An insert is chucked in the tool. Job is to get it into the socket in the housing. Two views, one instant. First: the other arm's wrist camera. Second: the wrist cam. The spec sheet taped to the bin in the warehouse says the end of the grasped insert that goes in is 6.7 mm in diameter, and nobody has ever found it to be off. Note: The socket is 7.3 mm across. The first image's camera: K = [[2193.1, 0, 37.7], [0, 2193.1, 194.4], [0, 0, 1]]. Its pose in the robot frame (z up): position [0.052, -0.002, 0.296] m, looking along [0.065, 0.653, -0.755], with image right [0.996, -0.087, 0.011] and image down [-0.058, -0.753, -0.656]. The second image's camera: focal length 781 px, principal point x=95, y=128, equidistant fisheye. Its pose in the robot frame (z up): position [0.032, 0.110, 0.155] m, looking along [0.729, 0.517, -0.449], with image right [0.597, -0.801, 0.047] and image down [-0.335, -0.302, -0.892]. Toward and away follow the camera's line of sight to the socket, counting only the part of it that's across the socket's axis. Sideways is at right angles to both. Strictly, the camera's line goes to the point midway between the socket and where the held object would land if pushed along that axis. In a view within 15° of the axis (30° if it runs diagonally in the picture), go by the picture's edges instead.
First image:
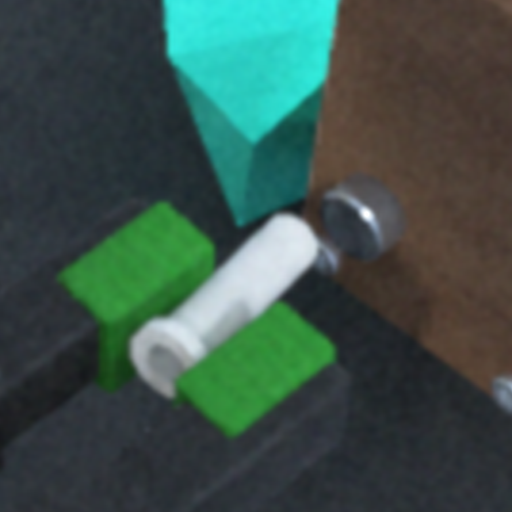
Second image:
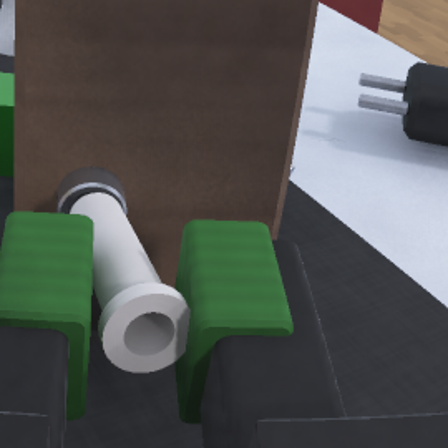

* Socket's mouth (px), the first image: x=348, y=228
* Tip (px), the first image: x=292, y=240
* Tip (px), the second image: x=95, y=217
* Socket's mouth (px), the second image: x=92, y=214
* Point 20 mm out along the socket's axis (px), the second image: x=99, y=306
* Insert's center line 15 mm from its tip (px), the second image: x=123, y=277
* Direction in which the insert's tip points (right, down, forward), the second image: [-0.19, -0.32, 0.93]
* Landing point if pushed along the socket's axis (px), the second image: x=91, y=173
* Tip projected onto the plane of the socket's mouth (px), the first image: x=352, y=191
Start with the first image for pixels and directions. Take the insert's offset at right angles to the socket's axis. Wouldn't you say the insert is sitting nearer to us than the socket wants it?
Yes
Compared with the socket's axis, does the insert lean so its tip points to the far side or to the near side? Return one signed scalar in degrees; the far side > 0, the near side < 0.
+11
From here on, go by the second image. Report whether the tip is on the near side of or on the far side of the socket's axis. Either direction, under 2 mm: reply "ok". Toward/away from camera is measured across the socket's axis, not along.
Near side
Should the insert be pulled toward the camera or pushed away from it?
pushed
